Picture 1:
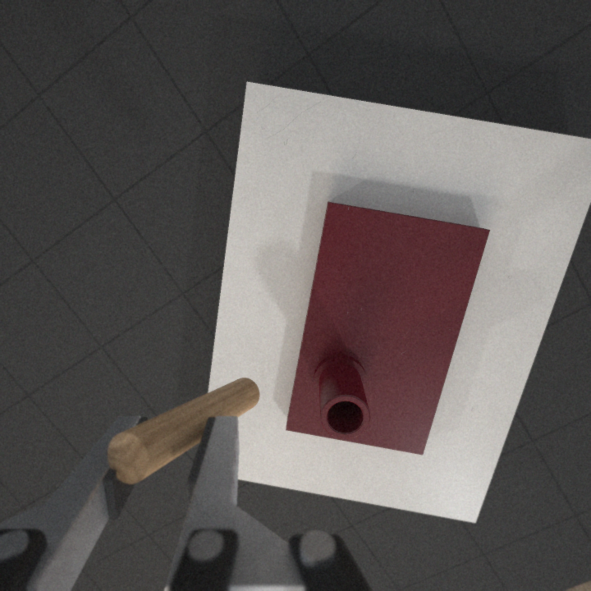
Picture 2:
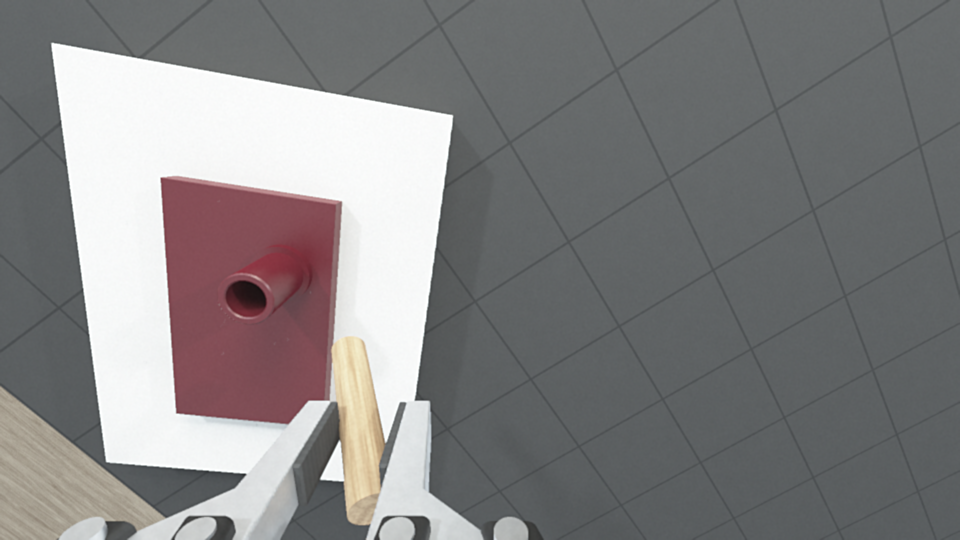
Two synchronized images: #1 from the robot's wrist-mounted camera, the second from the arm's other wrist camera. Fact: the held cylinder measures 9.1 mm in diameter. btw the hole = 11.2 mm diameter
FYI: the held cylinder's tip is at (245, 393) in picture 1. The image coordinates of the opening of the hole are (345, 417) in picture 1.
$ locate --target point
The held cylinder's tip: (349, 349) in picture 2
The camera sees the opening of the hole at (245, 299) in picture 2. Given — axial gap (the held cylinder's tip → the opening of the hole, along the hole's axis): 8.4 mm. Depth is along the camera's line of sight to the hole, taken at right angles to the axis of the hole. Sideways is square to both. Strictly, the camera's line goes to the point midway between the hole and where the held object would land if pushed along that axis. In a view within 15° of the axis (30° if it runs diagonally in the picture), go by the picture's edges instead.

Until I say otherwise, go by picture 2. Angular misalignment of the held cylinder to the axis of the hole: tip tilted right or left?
left
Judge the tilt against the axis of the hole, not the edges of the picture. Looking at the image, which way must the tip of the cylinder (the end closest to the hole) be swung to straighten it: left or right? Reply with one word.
right
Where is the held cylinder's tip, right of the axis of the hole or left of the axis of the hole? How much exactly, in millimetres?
29.9 mm right
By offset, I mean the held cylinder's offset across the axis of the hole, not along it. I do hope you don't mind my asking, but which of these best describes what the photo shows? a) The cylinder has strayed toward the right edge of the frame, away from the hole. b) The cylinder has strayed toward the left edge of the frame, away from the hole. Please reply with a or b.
a
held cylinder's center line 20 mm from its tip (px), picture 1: (208, 413)
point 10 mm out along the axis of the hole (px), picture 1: (348, 437)
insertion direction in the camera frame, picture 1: [0.06, -0.26, 0.96]
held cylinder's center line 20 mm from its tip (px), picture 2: (357, 402)
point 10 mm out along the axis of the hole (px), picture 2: (226, 313)
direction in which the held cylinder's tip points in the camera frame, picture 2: [-0.35, -0.49, 0.80]
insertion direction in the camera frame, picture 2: [-0.06, -0.30, 0.95]
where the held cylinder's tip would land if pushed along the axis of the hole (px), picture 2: (356, 335)
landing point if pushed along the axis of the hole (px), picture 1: (249, 379)
